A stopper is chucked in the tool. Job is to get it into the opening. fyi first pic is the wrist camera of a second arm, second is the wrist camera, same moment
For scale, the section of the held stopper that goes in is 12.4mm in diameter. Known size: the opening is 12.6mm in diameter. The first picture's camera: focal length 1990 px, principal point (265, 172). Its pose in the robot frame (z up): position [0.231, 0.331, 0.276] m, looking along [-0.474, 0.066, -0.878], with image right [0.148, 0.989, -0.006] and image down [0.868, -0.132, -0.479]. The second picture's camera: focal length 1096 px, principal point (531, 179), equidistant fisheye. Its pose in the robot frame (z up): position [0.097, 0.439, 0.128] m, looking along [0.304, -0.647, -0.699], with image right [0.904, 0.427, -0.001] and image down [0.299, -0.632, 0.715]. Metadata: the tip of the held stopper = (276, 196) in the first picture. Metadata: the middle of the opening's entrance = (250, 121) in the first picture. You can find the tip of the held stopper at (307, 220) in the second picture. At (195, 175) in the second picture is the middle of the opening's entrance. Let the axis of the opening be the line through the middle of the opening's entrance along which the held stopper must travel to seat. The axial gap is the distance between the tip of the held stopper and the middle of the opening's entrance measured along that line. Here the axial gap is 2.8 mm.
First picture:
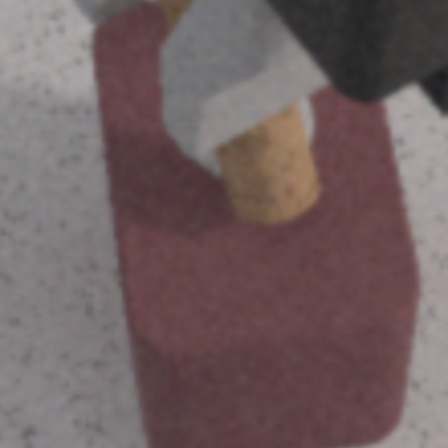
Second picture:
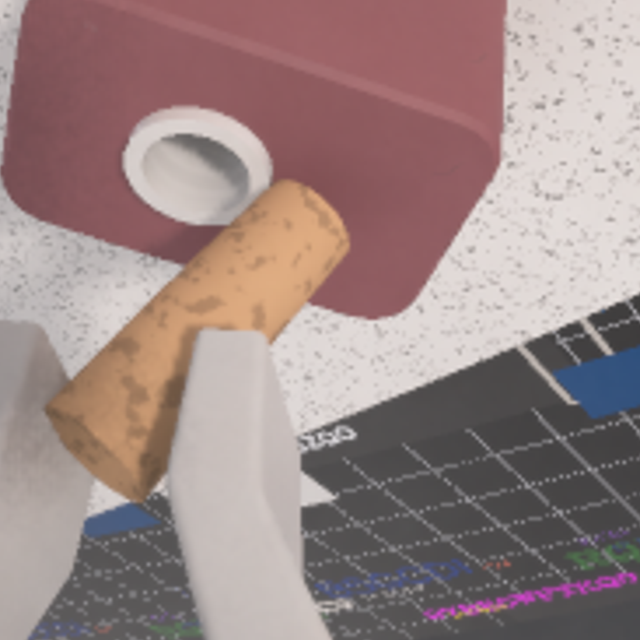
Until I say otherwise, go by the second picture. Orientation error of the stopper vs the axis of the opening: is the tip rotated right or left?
Right
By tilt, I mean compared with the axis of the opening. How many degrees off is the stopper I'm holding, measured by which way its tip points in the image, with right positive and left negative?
27°
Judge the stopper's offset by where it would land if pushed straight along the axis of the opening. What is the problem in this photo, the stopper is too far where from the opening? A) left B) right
B
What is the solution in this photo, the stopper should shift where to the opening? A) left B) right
A
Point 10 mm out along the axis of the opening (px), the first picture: (249, 82)
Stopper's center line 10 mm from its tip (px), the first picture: (257, 135)
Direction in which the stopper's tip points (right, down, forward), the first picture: [0.25, 0.78, 0.57]
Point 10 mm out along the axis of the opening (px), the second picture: (176, 243)
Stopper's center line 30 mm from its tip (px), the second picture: (129, 414)
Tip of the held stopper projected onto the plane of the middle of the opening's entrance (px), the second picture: (311, 201)
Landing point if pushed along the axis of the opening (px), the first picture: (276, 206)
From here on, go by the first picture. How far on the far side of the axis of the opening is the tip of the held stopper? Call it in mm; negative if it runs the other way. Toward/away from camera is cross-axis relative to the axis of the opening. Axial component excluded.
-12.9
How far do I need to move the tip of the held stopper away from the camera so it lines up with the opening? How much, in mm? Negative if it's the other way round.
+12.9
